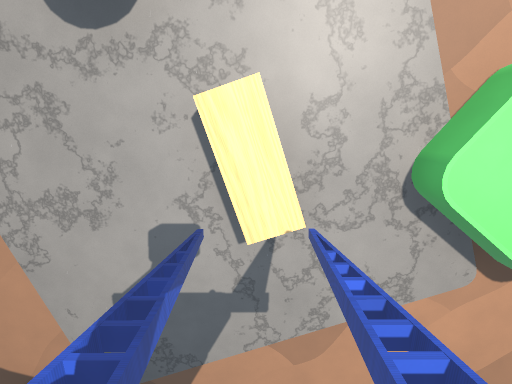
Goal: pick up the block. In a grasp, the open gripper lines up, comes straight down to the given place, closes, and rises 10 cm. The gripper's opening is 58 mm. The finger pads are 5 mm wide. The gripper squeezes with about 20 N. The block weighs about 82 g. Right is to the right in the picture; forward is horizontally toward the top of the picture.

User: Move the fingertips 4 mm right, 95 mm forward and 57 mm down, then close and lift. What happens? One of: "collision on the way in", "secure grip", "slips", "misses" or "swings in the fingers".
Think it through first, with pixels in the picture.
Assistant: Open fingertips: (219, 69) and (305, 69)
Their height above the table: 7 mm
Way in: clear.
Between the pads: nothing. They close 4 mm to the side of it.
Answer: misses
